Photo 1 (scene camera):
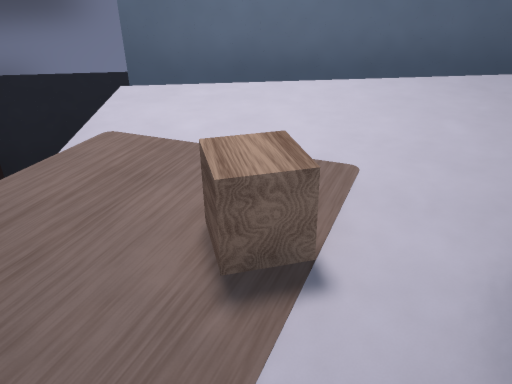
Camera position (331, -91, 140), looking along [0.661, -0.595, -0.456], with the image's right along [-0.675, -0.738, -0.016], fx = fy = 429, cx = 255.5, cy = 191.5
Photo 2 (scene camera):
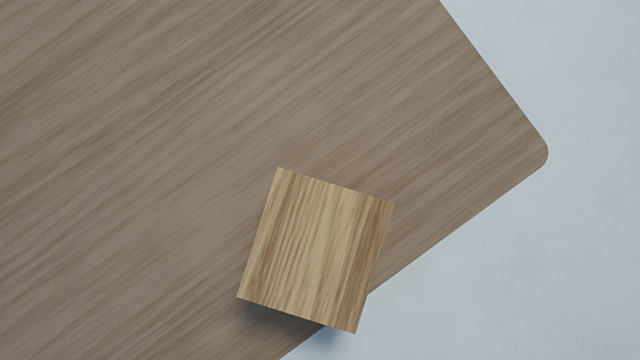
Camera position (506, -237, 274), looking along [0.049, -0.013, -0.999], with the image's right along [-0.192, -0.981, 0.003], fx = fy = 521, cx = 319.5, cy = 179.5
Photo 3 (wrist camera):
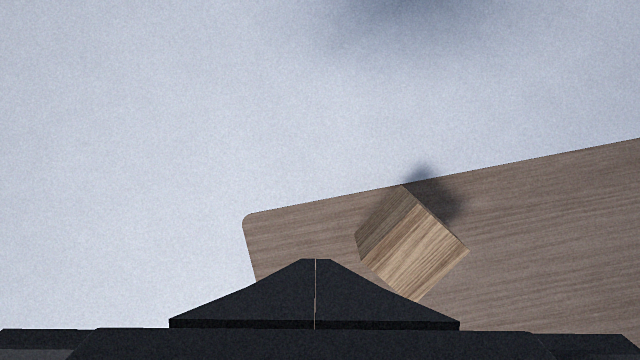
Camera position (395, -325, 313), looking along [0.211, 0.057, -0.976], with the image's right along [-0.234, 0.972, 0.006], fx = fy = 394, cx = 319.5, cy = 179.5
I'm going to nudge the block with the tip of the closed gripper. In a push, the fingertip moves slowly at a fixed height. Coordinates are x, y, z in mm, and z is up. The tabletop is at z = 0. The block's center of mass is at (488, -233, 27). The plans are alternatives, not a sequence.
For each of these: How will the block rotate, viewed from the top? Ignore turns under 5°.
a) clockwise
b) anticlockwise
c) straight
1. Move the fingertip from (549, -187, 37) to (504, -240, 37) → a
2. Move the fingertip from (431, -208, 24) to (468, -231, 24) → b
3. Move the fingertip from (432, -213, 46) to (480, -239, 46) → b
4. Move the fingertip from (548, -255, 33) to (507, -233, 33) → b
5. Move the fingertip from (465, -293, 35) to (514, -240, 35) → b
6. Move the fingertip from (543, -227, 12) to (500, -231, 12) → b
